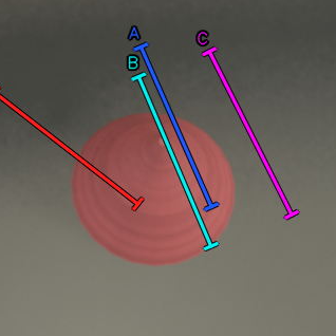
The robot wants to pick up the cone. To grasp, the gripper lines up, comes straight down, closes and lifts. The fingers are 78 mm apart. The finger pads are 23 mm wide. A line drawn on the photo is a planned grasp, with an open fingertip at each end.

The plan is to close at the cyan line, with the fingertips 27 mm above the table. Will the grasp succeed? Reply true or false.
false
